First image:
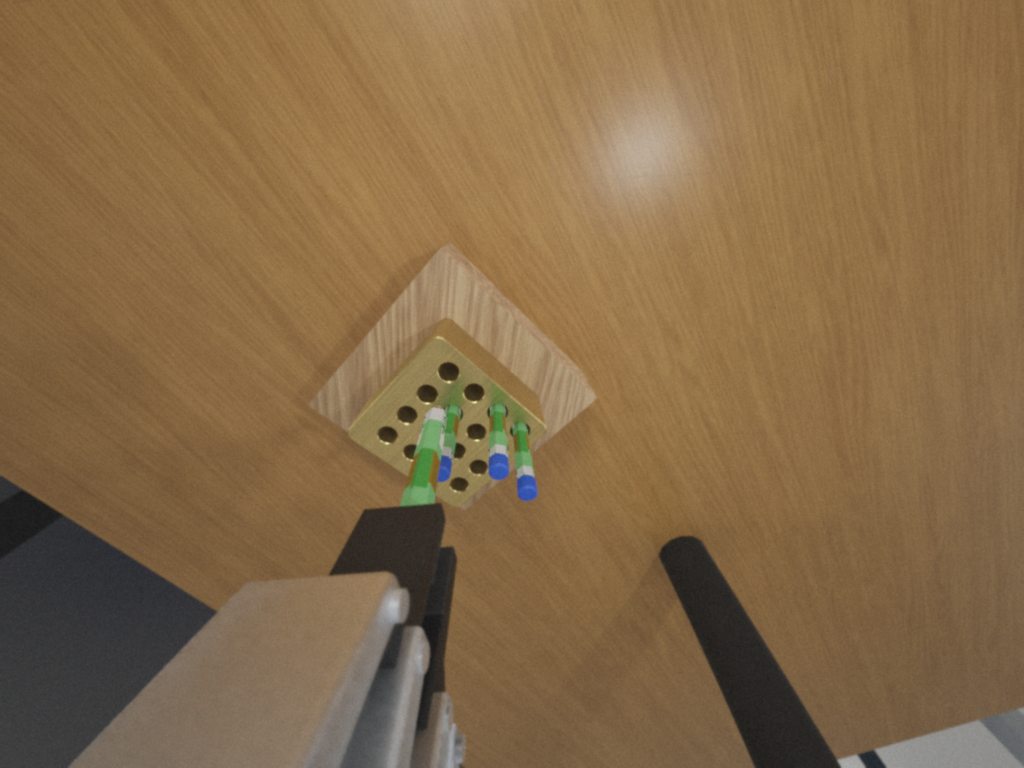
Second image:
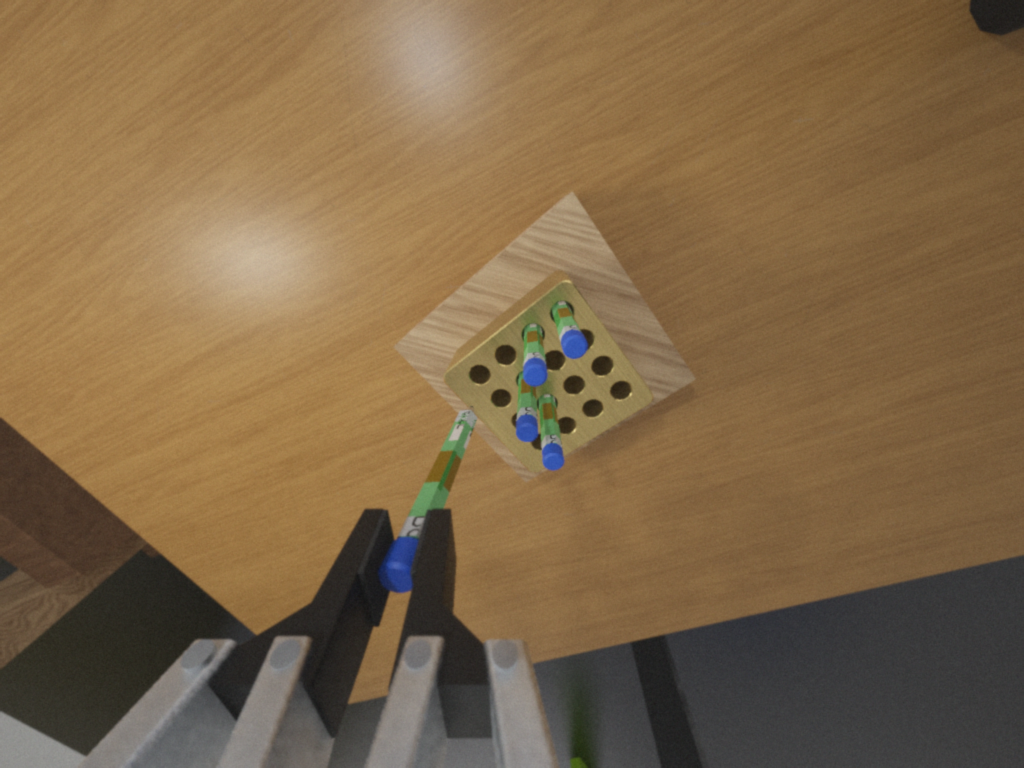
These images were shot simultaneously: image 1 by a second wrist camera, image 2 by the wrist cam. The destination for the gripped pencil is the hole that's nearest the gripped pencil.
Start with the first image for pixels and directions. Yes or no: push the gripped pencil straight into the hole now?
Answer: No. Tilt the gripped pencil's rear end 3.7° further from the camera, pivoting on its leading end. Shift the gripped pencil 1.0 mm nearer to the camera. Then push it straight in.
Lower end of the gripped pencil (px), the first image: (438, 404)
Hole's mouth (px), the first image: (448, 372)
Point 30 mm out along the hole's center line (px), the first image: (442, 395)
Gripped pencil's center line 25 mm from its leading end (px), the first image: (433, 429)
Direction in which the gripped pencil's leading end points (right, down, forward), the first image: [-0.10, -0.38, 0.92]
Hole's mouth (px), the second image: (479, 375)
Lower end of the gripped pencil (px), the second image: (472, 406)
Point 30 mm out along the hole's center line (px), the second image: (472, 397)
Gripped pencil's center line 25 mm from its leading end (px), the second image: (461, 431)
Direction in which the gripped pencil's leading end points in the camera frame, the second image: [0.08, -0.36, 0.93]
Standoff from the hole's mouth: 39.0 mm
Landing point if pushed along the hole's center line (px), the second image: (481, 376)
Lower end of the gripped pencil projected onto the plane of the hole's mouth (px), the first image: (448, 373)

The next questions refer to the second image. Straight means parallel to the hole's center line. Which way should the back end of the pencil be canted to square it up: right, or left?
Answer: It should be canted right.

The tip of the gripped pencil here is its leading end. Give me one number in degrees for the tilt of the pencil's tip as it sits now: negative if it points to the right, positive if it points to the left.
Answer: -3.4°
